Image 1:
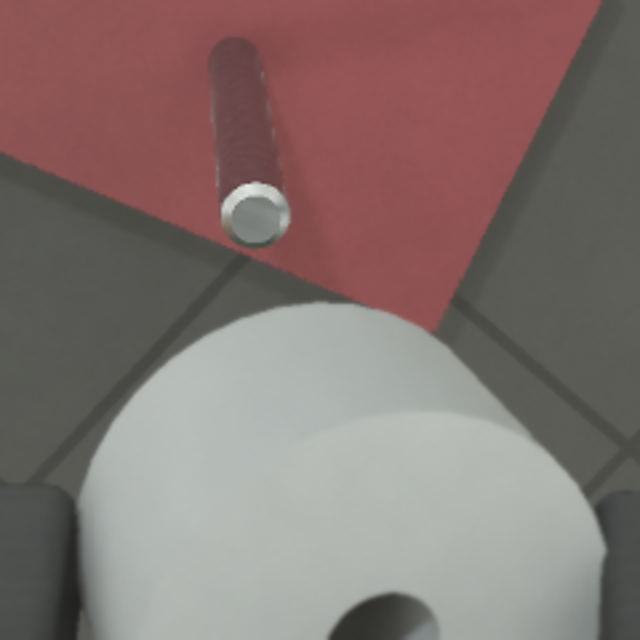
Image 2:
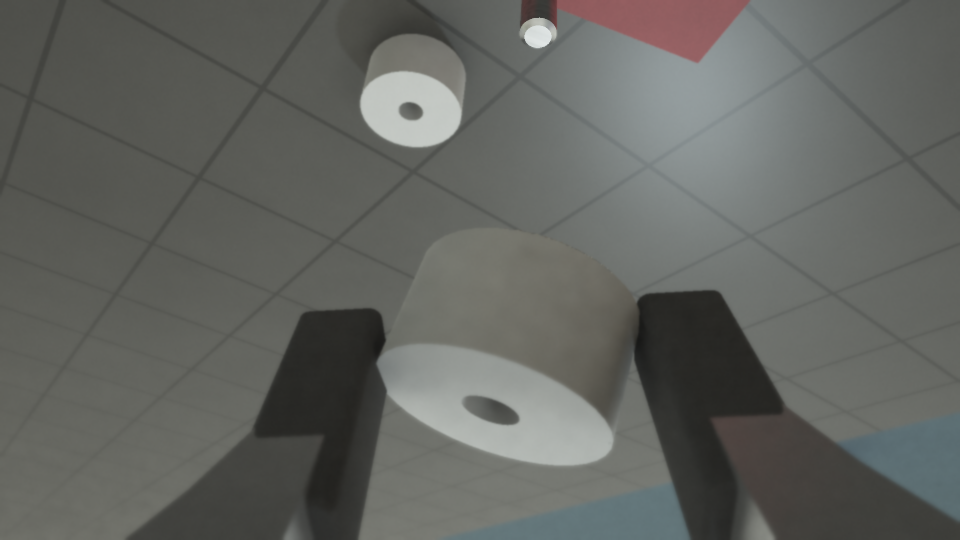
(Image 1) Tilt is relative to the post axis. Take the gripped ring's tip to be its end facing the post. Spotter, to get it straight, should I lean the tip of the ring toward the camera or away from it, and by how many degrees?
Away from the camera, 2°

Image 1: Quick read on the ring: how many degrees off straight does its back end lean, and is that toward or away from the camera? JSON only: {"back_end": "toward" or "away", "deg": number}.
{"back_end": "away", "deg": 2}

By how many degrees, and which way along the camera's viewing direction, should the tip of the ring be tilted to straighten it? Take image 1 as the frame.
2° away from the camera

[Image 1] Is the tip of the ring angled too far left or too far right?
Too far left
